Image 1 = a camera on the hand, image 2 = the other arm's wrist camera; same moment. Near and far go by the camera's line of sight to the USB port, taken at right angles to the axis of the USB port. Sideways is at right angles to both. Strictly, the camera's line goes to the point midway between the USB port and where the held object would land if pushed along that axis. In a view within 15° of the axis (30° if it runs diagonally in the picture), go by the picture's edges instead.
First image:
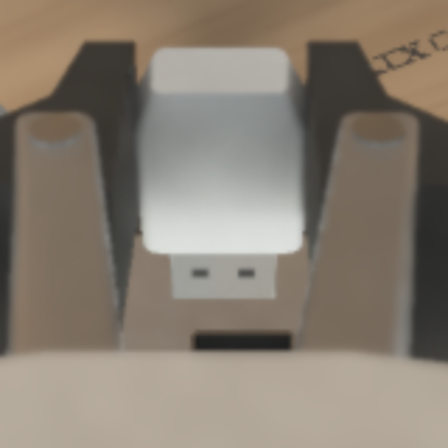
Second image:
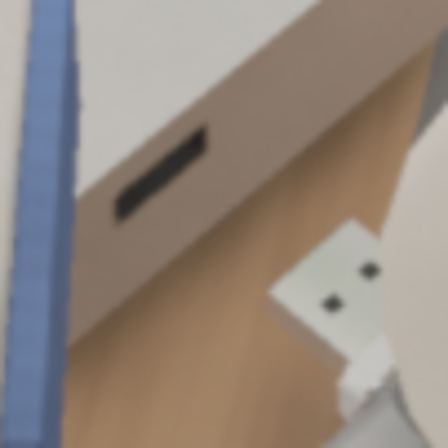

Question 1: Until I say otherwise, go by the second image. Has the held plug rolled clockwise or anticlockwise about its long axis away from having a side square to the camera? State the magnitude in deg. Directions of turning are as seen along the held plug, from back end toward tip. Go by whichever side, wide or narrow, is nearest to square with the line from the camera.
Clockwise, 24.8°

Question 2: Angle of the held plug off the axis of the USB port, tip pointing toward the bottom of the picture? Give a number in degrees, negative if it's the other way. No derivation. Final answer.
0.0
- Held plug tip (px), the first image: (224, 282)
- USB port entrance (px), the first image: (243, 352)
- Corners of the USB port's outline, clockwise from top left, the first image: (194, 333), (291, 333), (292, 372), (193, 372)
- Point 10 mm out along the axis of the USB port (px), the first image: (242, 312)
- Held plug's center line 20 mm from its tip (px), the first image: (222, 182)
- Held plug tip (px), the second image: (309, 265)
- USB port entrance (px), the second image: (160, 174)
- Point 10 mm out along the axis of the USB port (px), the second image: (230, 232)
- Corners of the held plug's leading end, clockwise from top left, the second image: (266, 290), (351, 216), (351, 241), (266, 314)
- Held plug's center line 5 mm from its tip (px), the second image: (346, 295)
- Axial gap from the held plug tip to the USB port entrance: 18.8 mm
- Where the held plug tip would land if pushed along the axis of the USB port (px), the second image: (176, 155)
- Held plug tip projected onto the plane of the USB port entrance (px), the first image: (225, 360)

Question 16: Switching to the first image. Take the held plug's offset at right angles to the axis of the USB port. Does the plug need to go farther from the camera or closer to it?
Farther from the camera, by 1.0 mm.

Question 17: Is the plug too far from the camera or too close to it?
Too close to the camera, by 1.0 mm.

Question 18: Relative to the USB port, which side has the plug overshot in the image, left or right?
Left
